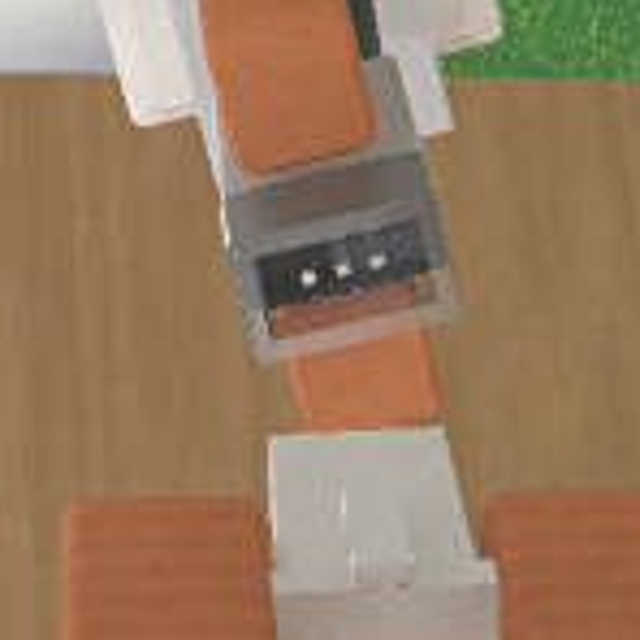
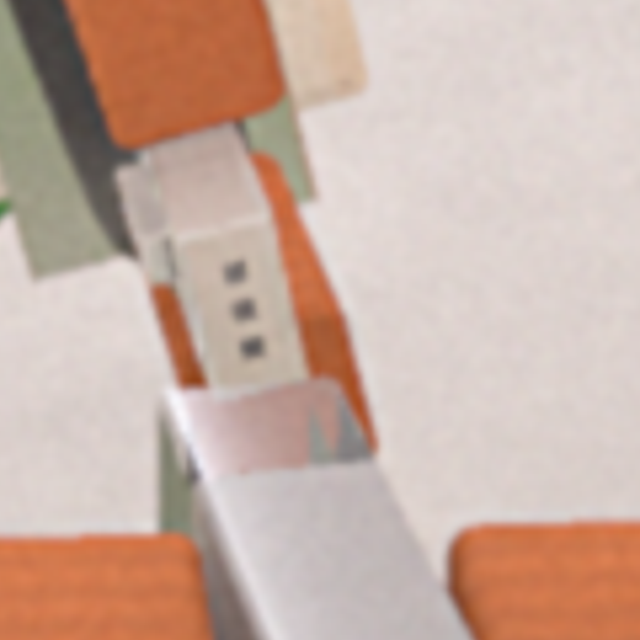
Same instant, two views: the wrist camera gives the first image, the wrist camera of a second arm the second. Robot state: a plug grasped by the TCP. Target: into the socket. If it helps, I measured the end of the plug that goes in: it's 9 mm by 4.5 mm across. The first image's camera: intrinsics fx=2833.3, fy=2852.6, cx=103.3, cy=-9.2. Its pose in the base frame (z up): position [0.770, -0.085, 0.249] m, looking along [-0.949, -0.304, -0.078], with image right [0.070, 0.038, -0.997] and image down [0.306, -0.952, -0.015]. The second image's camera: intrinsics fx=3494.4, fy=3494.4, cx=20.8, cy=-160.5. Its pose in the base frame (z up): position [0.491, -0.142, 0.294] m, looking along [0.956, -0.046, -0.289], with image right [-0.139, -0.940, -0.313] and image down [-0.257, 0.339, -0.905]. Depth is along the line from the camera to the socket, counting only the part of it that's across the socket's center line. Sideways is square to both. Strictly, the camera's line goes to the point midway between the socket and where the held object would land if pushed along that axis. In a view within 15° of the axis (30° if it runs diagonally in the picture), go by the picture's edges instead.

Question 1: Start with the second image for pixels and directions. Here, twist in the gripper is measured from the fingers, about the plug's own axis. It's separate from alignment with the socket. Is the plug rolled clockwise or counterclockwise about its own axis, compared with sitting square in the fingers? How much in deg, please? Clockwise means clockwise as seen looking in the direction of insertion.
counterclockwise, 2°

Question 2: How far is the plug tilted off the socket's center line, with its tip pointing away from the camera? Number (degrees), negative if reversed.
-1

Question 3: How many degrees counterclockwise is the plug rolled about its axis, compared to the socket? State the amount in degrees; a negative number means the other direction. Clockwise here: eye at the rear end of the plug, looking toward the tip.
-12

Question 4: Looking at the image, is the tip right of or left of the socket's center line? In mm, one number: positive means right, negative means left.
4

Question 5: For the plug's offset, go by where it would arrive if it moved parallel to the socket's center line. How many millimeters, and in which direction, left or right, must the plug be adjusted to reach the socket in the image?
4 mm, left

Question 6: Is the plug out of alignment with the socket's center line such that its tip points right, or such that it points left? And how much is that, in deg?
left, 3°

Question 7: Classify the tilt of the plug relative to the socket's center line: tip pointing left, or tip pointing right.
left
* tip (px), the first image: (355, 467)
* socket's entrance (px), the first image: (344, 280)
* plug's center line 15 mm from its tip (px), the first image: (385, 630)
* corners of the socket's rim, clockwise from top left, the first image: (249, 258), (419, 218), (439, 302), (271, 342)
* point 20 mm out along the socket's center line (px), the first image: (375, 442)
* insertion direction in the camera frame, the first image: [0.00, -0.30, 0.95]
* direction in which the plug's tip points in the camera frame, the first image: [-0.01, -0.35, 0.94]
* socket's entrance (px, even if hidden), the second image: (247, 513)
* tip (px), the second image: (244, 310)
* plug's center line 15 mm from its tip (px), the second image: (192, 175)
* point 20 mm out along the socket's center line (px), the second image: (153, 301)
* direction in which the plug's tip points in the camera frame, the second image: [0.11, 0.33, -0.94]
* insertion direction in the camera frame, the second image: [0.16, 0.32, -0.93]
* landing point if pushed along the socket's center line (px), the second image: (325, 476)
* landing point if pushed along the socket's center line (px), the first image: (333, 339)

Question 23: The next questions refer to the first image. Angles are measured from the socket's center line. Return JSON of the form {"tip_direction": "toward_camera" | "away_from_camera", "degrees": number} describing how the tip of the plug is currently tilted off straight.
{"tip_direction": "toward_camera", "degrees": 3}

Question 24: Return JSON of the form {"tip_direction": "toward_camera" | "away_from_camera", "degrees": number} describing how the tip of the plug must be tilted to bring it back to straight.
{"tip_direction": "away_from_camera", "degrees": 3}
